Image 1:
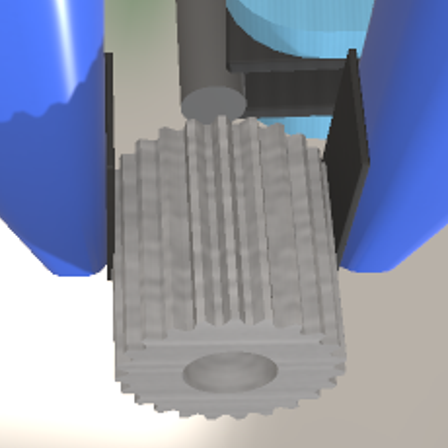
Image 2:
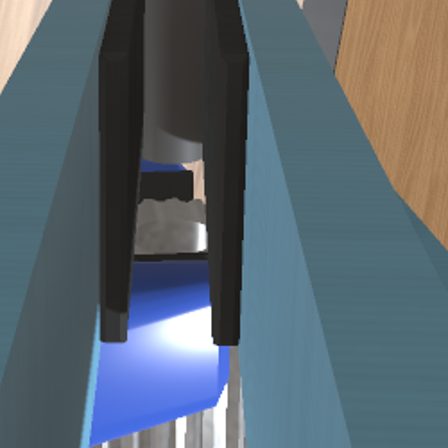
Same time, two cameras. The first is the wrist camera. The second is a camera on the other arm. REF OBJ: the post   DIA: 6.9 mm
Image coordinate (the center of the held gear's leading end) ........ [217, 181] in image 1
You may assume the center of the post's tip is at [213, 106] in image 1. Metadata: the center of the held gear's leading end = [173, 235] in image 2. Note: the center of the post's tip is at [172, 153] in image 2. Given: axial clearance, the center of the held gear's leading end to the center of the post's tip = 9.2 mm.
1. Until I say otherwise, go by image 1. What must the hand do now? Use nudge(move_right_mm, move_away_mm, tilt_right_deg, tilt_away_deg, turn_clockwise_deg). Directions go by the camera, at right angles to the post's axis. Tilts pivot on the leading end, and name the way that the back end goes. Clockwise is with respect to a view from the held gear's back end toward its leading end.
nudge(0.0, -0.2, 0, 0, 0)
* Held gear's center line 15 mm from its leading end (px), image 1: [225, 310]
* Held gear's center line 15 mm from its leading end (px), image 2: [172, 365]
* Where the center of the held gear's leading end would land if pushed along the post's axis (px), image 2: [174, 153]
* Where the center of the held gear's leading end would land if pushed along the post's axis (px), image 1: [213, 108]
